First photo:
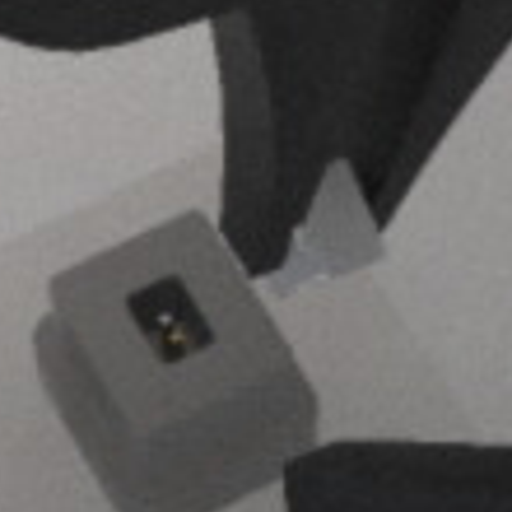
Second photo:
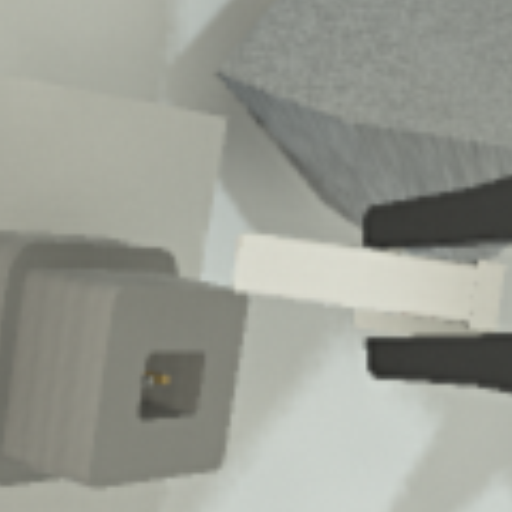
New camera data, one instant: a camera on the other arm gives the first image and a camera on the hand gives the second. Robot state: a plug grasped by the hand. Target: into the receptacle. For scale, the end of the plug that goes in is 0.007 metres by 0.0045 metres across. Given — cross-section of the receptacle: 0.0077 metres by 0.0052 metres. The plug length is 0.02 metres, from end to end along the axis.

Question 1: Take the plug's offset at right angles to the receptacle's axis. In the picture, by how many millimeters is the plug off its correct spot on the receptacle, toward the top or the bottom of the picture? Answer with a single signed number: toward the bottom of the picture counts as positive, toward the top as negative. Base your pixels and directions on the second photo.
-10.4 mm
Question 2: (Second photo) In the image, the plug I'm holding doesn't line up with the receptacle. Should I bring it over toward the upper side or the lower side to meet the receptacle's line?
lower
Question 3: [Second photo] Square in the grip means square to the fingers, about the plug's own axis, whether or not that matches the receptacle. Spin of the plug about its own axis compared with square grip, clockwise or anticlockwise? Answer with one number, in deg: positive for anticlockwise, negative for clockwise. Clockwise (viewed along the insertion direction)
+3
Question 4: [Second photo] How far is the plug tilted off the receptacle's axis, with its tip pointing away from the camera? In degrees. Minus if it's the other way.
-27
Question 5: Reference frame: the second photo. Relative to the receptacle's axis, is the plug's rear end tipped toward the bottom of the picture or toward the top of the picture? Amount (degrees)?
5 deg up
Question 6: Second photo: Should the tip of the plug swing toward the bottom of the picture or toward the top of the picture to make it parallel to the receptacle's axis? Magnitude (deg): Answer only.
5 deg up
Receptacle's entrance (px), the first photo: (169, 319)
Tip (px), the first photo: (281, 252)
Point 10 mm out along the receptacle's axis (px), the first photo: (163, 258)
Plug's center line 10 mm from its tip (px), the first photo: (309, 236)
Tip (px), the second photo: (239, 261)
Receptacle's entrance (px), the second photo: (172, 384)
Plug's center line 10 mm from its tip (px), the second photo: (370, 278)
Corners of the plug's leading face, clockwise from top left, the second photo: (238, 230), (249, 232), (241, 289), (229, 291)
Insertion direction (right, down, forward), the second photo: [-0.89, -0.23, 0.40]
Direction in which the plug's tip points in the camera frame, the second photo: [-0.99, -0.14, -0.05]
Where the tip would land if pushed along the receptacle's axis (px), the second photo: (200, 253)
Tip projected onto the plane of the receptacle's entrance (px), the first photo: (282, 275)
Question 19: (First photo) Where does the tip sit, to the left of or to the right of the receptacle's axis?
Right
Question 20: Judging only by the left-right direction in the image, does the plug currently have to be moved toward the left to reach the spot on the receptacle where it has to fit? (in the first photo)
Yes
